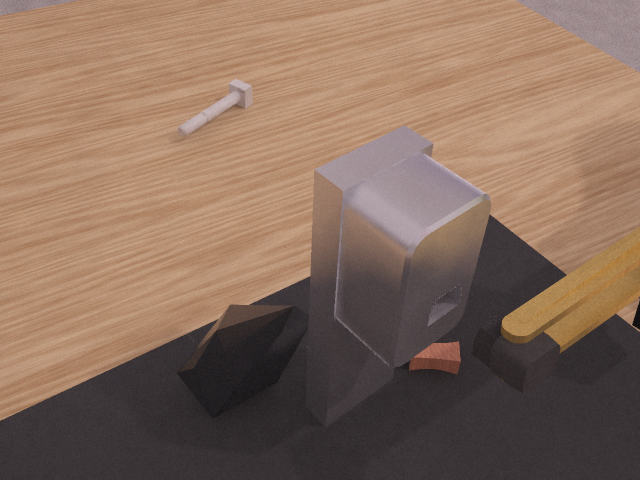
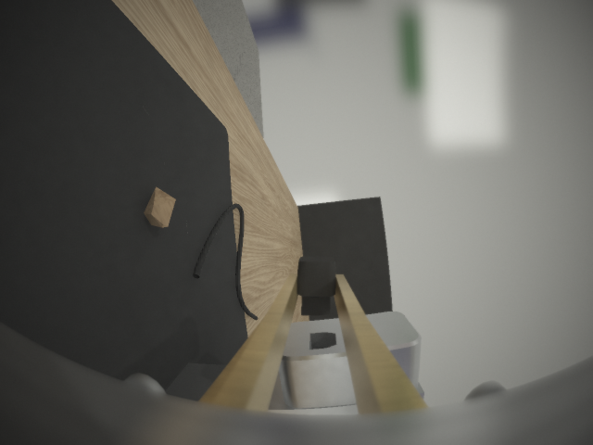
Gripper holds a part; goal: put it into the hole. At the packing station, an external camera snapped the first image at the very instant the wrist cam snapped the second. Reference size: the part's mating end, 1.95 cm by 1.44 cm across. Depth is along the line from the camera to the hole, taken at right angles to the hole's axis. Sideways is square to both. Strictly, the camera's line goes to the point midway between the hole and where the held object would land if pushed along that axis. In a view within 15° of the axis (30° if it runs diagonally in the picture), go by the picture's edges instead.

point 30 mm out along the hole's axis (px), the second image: x=317, y=291
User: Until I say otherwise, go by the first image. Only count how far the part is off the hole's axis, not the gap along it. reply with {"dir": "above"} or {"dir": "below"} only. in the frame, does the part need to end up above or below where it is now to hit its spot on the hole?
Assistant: {"dir": "below"}
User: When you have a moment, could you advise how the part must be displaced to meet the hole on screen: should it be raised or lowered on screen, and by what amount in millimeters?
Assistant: Lowered, 2 mm
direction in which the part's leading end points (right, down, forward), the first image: [-0.60, -0.47, 0.65]
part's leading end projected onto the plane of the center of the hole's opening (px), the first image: x=451, y=302
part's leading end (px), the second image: x=315, y=309
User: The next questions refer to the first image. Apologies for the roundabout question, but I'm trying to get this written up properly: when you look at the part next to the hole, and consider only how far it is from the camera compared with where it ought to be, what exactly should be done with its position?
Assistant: Move it closer to the camera
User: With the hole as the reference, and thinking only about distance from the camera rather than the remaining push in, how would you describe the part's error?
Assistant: Further from the camera than the target
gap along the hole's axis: 21 mm
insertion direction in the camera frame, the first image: [-0.65, -0.54, 0.54]
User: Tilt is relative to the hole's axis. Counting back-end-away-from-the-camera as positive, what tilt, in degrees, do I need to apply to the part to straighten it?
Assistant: 7 degrees
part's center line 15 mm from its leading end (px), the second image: x=316, y=282
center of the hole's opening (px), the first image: x=445, y=304
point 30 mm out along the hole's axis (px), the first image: x=500, y=346
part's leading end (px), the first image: x=489, y=331
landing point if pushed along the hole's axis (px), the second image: x=319, y=343
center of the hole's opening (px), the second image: x=322, y=340
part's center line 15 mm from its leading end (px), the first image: x=516, y=351
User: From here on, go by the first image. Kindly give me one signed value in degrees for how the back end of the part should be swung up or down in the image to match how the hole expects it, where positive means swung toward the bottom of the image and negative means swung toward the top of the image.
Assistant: +2°
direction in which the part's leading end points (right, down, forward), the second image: [-0.01, 1.00, 0.00]
